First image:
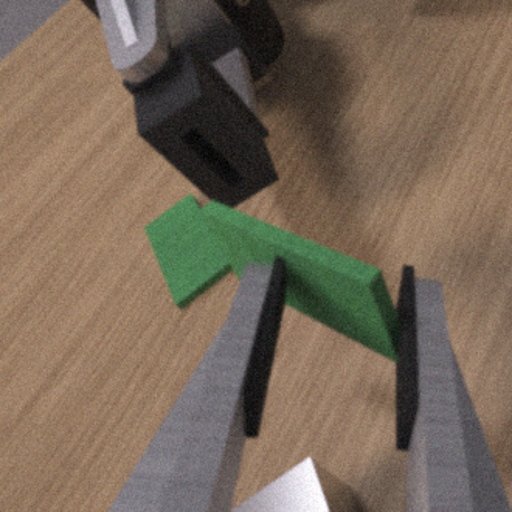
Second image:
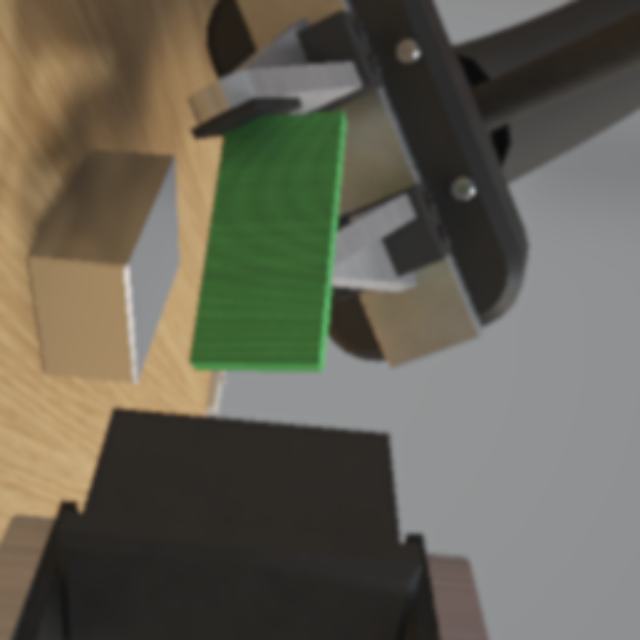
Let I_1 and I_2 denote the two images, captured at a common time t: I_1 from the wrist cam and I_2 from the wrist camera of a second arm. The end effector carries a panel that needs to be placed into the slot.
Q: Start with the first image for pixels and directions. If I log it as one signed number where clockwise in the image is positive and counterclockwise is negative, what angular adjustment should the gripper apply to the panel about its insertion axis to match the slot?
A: -16°

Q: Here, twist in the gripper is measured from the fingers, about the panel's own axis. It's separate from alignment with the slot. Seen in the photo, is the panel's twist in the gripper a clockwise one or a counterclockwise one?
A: It's a counterclockwise twist.

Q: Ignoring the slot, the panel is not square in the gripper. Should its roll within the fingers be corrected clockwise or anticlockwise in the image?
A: Clockwise

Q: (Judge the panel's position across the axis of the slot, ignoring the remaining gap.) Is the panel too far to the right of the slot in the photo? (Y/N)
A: N

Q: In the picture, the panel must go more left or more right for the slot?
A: More right

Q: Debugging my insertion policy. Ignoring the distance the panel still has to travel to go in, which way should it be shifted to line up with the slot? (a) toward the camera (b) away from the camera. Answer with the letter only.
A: a

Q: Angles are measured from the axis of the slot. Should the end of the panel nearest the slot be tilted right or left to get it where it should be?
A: right

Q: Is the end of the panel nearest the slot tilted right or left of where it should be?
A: left

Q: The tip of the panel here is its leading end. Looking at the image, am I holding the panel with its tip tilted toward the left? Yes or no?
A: Yes

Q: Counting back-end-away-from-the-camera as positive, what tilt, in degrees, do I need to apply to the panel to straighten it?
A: 17 degrees
